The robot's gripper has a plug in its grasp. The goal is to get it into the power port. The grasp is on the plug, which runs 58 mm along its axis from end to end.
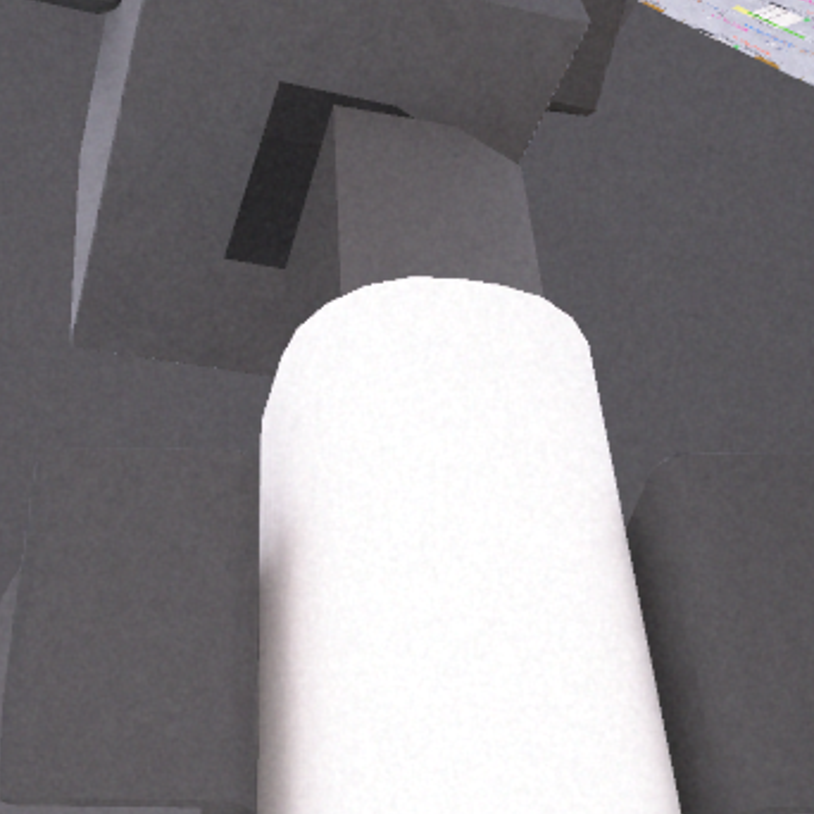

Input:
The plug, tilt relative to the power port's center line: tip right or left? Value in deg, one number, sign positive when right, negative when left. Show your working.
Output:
Tip at (401, 206)
30 mm back along its center line: (434, 590)
If it were straight, that would be at (482, 565)
The difference has a component of 51.5 px left
At about 19.46 px/mm, that's 51.5 / 19.46 = 2.6 mm
Its rear end leans asin(2.6 / 30) = 5° that way, so its tip points right
Final answer: 5
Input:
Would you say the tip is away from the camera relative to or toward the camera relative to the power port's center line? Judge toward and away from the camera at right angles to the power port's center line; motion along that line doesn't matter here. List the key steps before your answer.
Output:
Tip at (401, 206), power port at (342, 193)
Gap along the axis ≈ 3.7 mm
Pushed straight in, it lands at (394, 173)
Its miss has a component of 7.7 px toward the camera
Scale that way ≈ 11.9 px/mm
Offset = 7.7 / 11.9 = 0.6 mm
Final answer: toward
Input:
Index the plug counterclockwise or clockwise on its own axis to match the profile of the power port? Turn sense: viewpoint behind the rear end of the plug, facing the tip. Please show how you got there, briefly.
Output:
Across its tip, its midline runs from (307, 191) to (493, 221)
Matched to the power port, that would run from (309, 185) to (490, 227)
So it's rolled about 4° counterclockwise
Final answer: clockwise
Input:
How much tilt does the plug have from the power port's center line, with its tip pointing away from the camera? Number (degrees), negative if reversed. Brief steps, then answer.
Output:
If it were straight, the plug would be seen about 38° from end-on
It's seen about 41° from end-on
Its rear end leans 41 - 38 = 3° away from the camera, so its tip points toward the camera
Final answer: -3
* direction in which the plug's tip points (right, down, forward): [0.01, -0.82, 0.58]
